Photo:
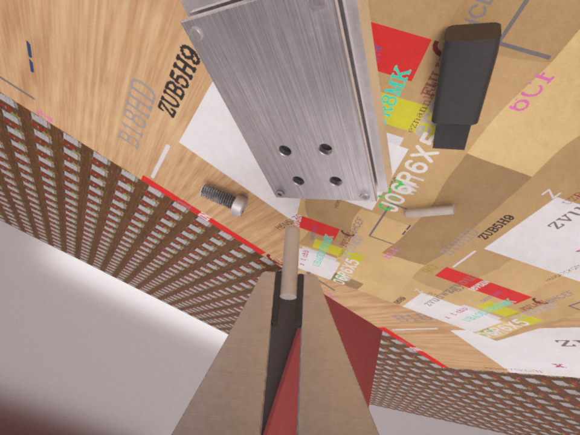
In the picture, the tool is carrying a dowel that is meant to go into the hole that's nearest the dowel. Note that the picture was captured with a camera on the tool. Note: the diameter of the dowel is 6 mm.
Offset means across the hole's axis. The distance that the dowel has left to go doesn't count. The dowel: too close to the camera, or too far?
Too close
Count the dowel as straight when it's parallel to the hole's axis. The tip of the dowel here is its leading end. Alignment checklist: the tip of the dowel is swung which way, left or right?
left
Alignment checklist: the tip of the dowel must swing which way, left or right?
right
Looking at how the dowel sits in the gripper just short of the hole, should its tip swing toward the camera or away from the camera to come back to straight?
Its tip should swing 5° toward the camera.
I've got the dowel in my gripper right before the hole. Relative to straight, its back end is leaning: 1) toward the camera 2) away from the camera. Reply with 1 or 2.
1
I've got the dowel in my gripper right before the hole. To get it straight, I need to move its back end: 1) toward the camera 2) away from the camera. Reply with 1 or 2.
2
